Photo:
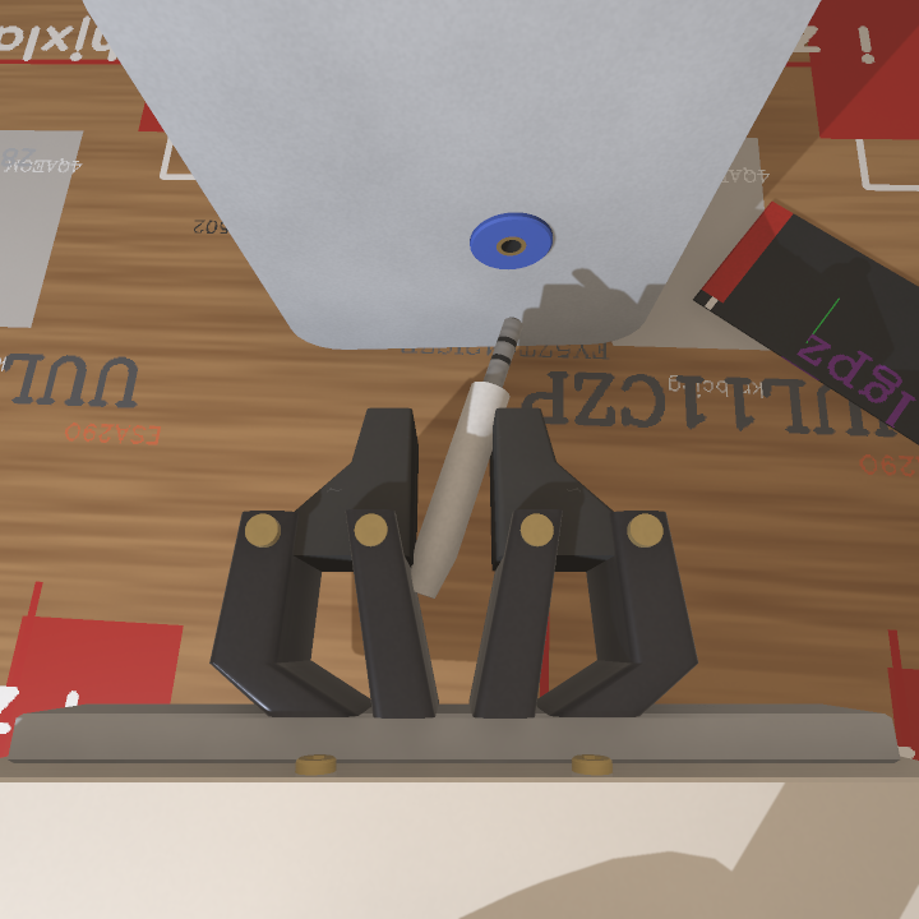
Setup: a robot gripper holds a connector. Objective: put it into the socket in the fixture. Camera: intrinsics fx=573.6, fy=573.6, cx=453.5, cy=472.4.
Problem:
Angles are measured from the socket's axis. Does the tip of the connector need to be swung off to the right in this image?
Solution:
No.

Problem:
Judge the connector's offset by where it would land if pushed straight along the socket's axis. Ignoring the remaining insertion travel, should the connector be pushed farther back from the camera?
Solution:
Yes.

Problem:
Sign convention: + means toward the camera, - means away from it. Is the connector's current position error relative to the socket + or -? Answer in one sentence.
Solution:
The error is +.
